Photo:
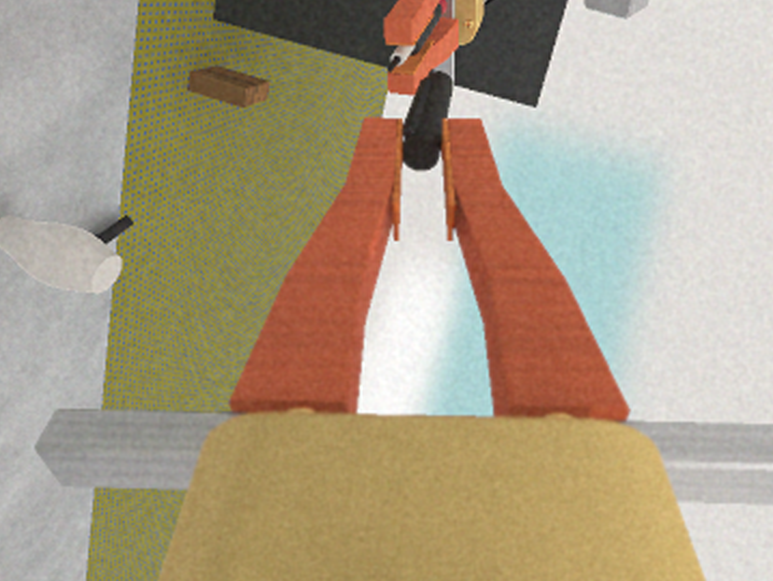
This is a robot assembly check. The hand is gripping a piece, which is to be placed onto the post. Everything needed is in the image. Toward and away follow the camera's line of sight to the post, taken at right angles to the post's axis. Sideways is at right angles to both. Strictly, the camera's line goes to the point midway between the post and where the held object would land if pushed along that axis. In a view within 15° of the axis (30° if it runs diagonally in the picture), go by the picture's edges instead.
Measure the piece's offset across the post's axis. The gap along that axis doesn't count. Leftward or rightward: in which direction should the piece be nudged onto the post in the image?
Leftward
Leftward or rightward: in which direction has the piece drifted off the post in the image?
Rightward
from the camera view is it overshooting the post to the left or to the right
to the right
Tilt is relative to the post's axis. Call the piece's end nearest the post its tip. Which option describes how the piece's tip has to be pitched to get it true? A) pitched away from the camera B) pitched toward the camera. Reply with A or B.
B
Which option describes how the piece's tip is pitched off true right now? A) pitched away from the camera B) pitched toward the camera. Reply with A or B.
A
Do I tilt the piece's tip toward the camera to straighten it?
Yes.
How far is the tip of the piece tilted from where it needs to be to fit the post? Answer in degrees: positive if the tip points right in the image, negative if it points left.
-2°
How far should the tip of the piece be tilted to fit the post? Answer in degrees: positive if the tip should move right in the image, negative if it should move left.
+2°
